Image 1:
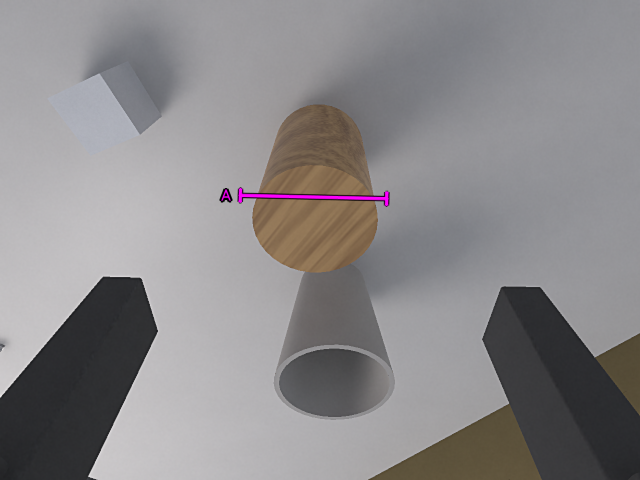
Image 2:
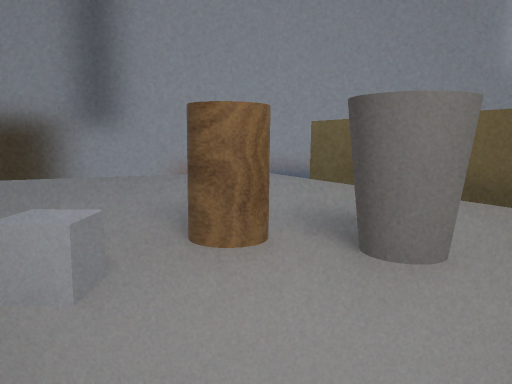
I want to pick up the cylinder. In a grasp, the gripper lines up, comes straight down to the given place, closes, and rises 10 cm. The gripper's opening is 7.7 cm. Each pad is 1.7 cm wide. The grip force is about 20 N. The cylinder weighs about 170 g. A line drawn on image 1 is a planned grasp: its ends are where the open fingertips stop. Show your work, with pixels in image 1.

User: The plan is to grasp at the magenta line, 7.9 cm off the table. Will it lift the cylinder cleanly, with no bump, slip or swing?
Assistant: Open fingertips: (240, 195) and (386, 198)
Way in: clear.
The fingers overlap it by 2.0 cm from their tips.
Width at the pads: 6.0 cm
Once gripped, the pads press on it head-on.
Weight: about 170 g
Center of mass: (317, 179), 0.4 cm horizontally from the middle of where it's gripped
The pads can hold that.
Answer: Yes
